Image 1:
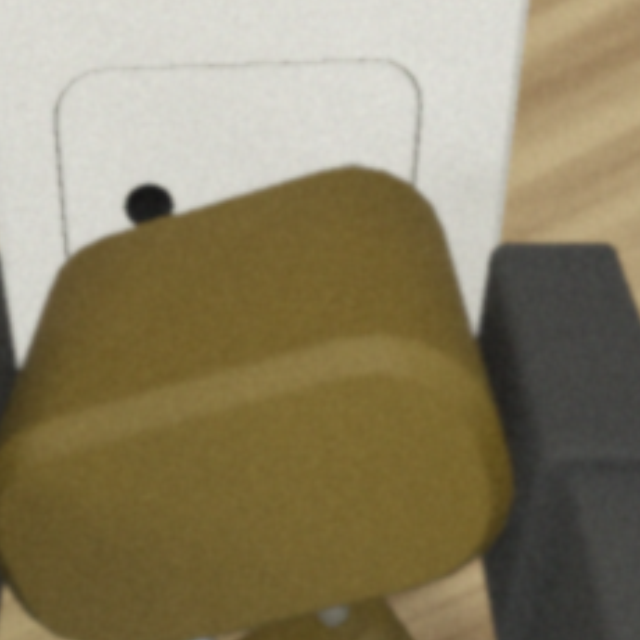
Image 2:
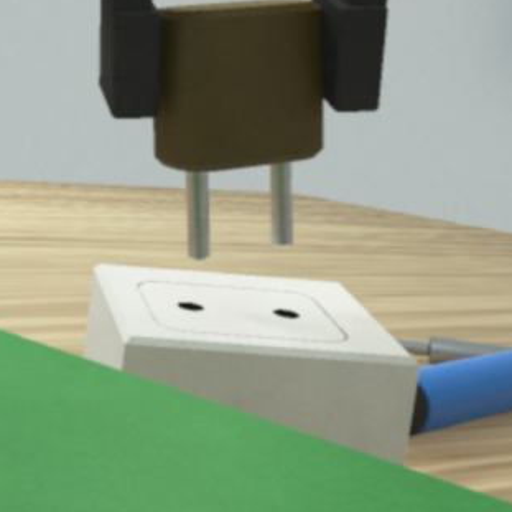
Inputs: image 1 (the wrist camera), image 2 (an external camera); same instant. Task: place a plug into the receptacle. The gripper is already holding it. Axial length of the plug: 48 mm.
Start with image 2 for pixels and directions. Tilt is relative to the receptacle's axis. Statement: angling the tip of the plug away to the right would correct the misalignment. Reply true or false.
false
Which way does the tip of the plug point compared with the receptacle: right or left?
Right
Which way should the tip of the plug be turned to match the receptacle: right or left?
Left
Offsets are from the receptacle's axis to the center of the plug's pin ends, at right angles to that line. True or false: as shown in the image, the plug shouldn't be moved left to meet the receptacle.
True
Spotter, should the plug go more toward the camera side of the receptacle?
Yes
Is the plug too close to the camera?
No.
